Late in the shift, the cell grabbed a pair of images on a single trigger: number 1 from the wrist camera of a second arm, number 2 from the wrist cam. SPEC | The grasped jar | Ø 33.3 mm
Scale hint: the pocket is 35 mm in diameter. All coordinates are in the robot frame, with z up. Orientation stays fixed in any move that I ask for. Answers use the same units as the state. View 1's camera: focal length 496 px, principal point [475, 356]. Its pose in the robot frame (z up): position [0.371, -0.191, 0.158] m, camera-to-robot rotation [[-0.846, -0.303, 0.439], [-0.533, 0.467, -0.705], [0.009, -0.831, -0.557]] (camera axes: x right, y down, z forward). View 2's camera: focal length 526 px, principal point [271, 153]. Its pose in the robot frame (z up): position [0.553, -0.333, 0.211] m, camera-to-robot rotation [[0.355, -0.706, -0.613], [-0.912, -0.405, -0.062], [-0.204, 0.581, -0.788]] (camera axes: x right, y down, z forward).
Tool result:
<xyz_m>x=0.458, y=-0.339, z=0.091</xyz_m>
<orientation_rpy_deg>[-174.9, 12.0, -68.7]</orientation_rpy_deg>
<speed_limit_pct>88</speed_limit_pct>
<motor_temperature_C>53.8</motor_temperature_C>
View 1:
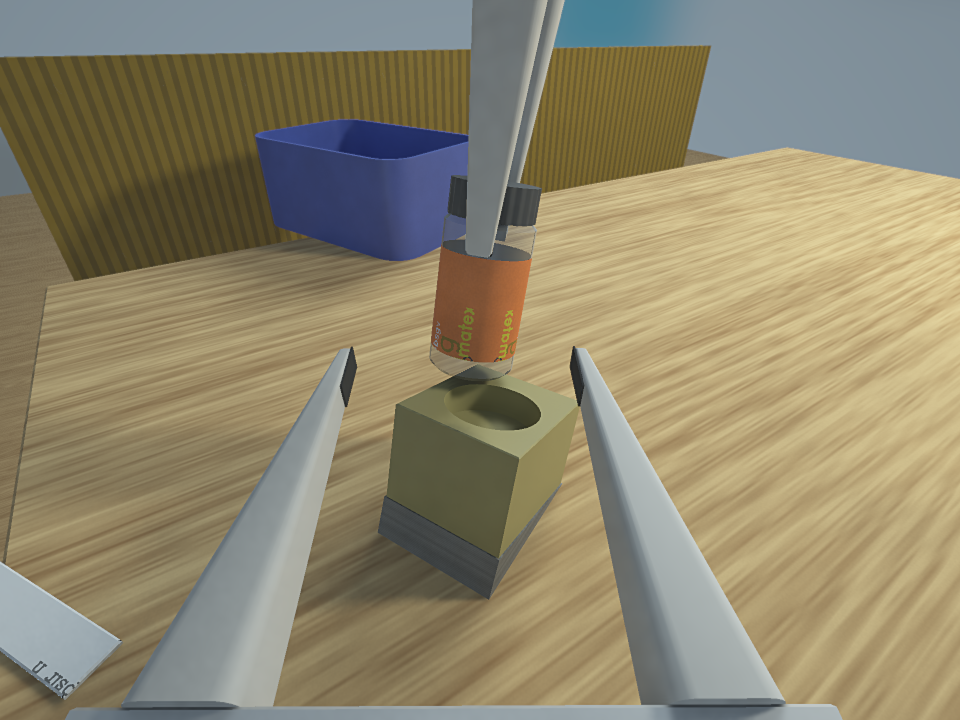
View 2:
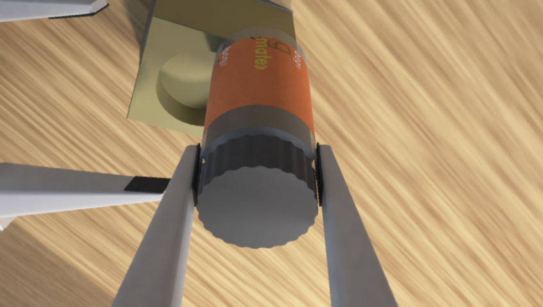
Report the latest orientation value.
[-174.9, 12.0, -68.7]
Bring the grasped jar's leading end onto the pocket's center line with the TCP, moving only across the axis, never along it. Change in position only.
x=-0.020, y=0.016, z=0.004
